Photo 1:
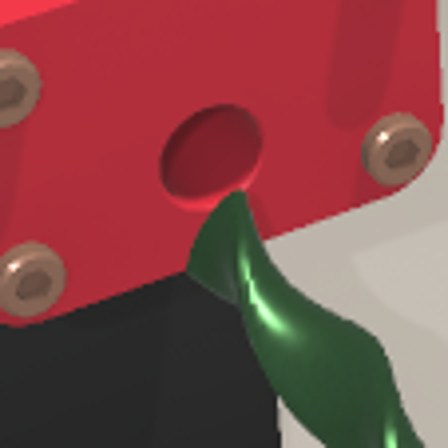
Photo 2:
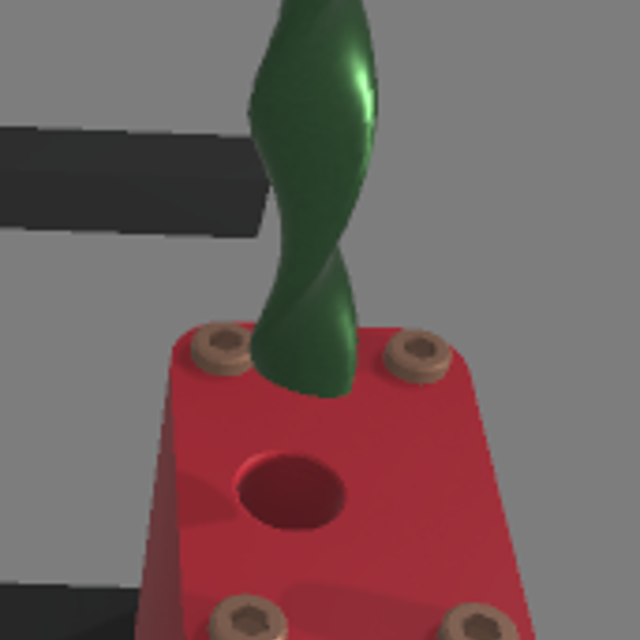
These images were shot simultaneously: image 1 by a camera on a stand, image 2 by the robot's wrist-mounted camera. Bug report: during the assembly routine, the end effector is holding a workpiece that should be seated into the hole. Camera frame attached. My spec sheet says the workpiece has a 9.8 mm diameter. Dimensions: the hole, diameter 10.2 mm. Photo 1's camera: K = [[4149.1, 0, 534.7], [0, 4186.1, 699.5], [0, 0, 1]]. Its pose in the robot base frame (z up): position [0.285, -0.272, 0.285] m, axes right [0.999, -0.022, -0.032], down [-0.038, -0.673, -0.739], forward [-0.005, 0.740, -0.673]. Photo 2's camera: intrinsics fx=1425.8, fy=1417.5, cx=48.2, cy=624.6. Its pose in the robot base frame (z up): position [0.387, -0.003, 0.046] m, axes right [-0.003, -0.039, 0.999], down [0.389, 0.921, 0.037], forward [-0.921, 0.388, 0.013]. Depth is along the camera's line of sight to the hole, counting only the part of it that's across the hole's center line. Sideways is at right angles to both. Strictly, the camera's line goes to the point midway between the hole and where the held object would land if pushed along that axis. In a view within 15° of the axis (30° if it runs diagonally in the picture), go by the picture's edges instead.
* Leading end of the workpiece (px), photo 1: (217, 233)
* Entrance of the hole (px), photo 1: (212, 157)
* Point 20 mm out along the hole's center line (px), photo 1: (314, 271)
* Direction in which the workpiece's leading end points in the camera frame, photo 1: [-0.54, -0.66, 0.53]
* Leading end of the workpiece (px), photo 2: (301, 375)
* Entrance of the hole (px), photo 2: (289, 489)
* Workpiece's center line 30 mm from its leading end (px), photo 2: (313, 88)
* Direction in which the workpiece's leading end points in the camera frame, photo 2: [0.11, 0.58, 0.80]
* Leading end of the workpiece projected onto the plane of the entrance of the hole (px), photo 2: (283, 455)
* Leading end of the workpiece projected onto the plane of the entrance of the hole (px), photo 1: (165, 176)
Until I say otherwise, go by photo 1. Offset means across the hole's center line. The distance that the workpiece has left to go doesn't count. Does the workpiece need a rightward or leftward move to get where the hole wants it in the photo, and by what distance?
Rightward, 4.2 mm
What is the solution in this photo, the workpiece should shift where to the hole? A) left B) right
B
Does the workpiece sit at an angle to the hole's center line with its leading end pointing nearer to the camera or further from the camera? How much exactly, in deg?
Nearer, 9°
